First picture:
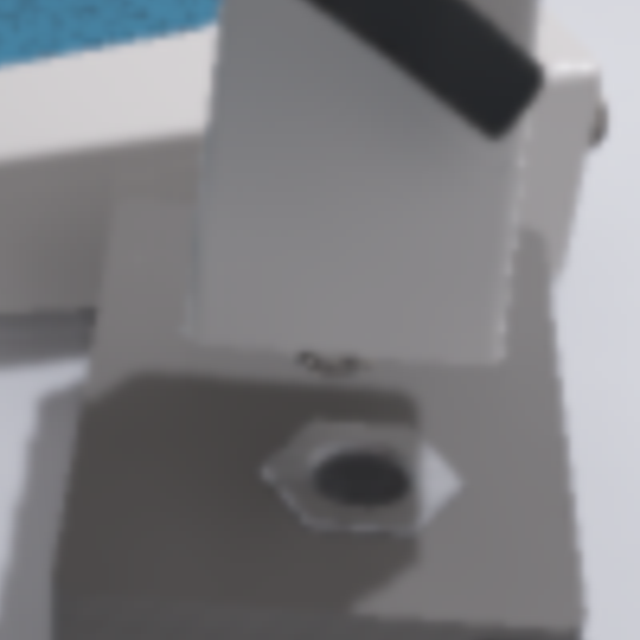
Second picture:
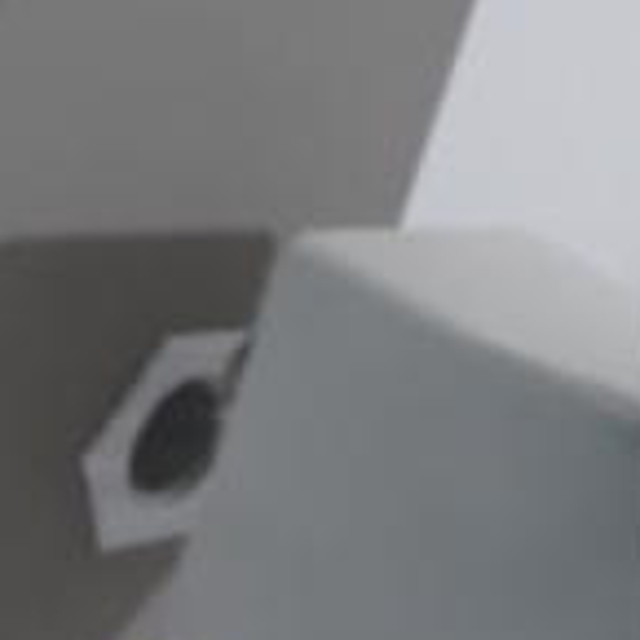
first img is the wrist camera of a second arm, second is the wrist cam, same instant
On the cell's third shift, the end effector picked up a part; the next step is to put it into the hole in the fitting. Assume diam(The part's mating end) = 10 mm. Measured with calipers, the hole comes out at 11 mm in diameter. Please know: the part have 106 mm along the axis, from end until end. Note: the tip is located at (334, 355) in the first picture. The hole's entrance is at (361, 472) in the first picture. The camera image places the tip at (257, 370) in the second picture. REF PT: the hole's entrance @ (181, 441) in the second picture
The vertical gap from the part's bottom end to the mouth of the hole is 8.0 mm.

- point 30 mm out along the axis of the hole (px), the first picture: (393, 227)
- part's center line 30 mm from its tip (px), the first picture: (363, 99)
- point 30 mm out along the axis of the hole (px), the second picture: (455, 610)
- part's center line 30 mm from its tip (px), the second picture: (559, 544)
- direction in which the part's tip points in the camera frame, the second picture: [-0.77, -0.43, 0.47]
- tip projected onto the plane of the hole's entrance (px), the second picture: (186, 328)
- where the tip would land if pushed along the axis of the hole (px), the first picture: (327, 415)

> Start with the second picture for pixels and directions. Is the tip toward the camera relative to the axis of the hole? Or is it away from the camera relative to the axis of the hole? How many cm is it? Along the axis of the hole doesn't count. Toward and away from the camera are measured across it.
toward, 0.80 cm

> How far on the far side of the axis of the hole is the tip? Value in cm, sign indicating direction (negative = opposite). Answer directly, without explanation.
-0.80
